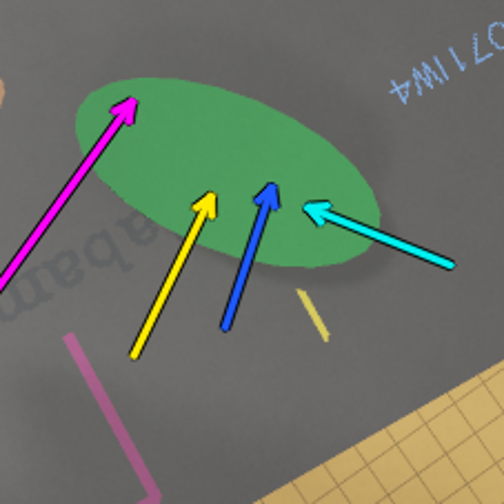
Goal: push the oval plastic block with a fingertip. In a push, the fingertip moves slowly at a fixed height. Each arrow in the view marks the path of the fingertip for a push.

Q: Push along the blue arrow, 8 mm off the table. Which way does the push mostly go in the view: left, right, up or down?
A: up

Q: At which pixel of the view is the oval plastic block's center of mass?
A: [222, 172]

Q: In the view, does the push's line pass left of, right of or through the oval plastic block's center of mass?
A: Right of it

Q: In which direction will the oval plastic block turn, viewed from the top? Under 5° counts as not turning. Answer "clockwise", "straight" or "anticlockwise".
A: anticlockwise
